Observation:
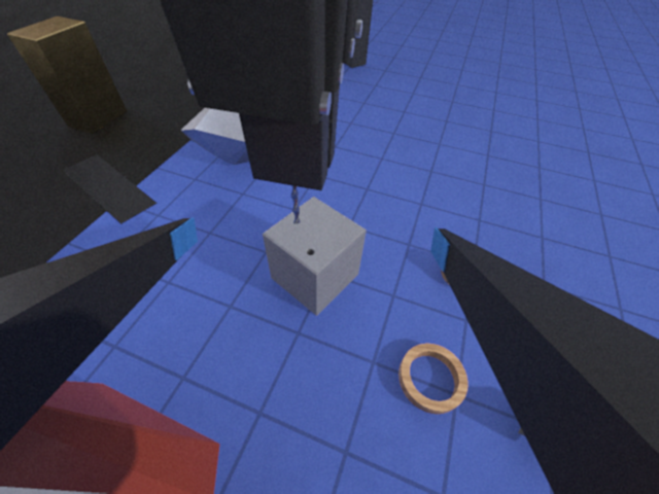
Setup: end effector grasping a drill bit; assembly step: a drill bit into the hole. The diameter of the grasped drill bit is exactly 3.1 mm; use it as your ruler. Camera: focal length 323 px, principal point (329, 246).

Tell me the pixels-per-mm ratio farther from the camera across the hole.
1.7
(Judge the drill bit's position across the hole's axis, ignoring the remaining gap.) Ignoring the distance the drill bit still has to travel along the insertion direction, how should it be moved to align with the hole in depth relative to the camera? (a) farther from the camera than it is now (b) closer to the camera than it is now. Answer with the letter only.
b
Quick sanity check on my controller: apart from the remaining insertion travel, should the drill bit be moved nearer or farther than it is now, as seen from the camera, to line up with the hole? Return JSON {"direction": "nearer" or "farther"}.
{"direction": "nearer"}
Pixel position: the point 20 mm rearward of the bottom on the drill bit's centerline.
(294, 186)
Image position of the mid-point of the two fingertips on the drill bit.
(295, 165)
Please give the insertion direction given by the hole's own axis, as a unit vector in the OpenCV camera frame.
[-0.03, 0.63, 0.78]
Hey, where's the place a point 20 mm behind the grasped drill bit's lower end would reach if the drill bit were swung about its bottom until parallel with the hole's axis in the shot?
(294, 185)
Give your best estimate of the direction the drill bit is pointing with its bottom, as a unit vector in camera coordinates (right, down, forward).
[-0.03, 0.62, 0.79]
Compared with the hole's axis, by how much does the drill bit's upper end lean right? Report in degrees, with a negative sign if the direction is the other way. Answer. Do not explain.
-0.3
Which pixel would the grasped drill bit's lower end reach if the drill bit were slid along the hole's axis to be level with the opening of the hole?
(298, 249)
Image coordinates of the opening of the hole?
(310, 251)
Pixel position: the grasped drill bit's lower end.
(296, 222)
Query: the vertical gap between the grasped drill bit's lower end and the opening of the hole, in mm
18 mm
